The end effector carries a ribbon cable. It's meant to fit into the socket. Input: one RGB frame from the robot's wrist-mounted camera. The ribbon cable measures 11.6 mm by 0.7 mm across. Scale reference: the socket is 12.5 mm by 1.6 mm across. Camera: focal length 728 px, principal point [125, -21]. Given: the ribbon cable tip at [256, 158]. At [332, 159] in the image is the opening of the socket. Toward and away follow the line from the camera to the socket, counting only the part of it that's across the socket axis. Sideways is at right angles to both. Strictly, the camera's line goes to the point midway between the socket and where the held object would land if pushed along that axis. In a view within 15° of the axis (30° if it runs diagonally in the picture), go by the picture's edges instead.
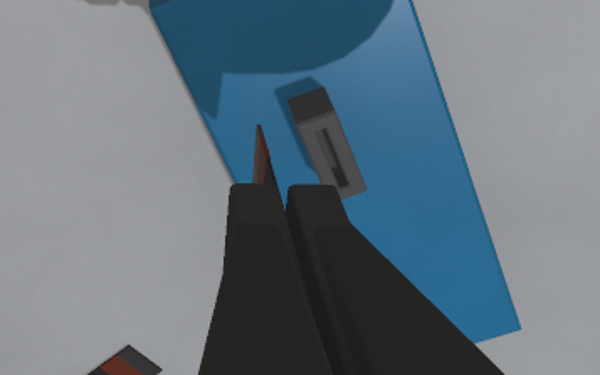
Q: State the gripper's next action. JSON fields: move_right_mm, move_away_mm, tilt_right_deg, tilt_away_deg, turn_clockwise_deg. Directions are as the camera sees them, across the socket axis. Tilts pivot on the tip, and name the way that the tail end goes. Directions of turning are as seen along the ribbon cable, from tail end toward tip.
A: {"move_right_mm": 11.4, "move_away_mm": 8.9, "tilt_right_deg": -1, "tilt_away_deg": 8, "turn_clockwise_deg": -25}
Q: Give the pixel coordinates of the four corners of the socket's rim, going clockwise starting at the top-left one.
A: [315, 132], [325, 129], [349, 186], [339, 189]
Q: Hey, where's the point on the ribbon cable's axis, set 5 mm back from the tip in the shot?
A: [260, 175]
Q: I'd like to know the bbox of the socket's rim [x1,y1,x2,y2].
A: [315, 129, 349, 189]
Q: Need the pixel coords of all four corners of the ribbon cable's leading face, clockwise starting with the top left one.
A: [256, 124], [261, 124], [256, 191], [251, 191]
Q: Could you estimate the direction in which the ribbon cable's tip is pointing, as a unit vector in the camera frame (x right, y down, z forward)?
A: [0.04, -0.27, 0.96]
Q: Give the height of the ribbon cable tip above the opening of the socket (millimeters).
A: 5.7
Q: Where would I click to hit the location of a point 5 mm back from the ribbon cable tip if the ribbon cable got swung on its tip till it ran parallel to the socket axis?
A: [261, 179]
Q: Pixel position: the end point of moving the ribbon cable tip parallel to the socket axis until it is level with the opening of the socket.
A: [250, 136]
